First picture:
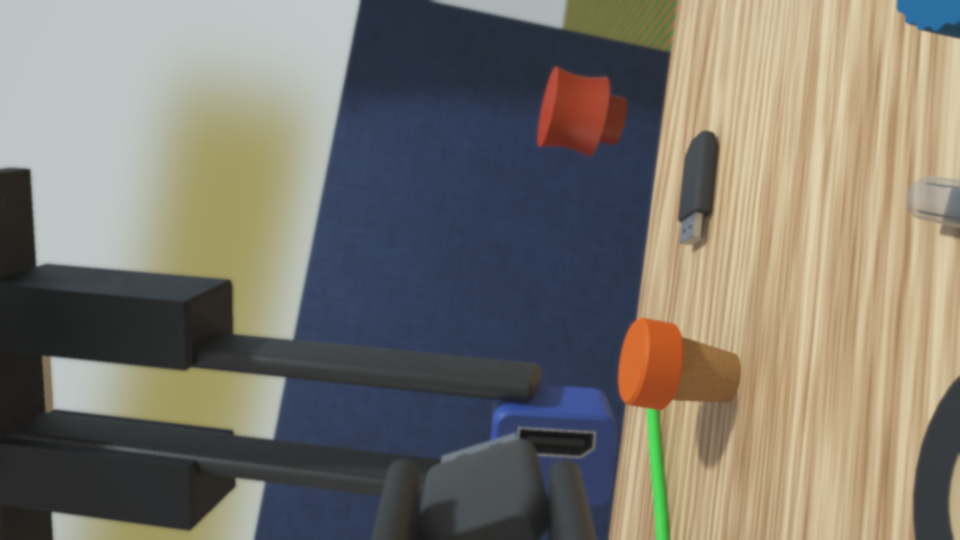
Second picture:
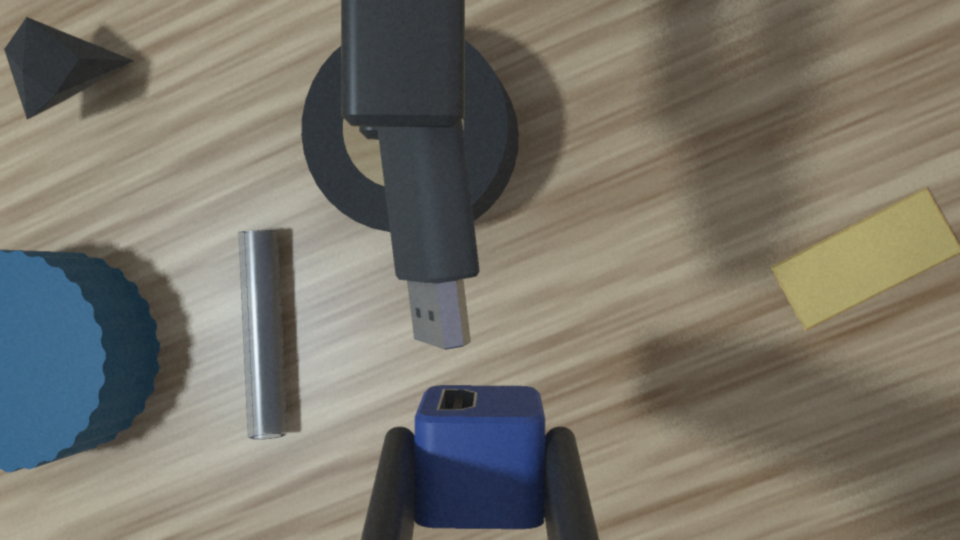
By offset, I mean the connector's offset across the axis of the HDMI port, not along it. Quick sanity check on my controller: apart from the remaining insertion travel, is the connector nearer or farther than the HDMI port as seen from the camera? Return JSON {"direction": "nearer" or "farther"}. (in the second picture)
{"direction": "nearer"}
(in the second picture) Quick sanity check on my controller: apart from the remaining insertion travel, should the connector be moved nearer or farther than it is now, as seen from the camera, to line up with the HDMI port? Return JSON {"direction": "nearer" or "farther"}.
{"direction": "farther"}
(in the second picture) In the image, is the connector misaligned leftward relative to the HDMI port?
Yes
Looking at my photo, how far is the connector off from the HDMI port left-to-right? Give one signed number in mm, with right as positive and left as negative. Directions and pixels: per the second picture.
-2 mm
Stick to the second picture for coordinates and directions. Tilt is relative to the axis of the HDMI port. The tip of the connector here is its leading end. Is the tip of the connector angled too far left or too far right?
Too far right
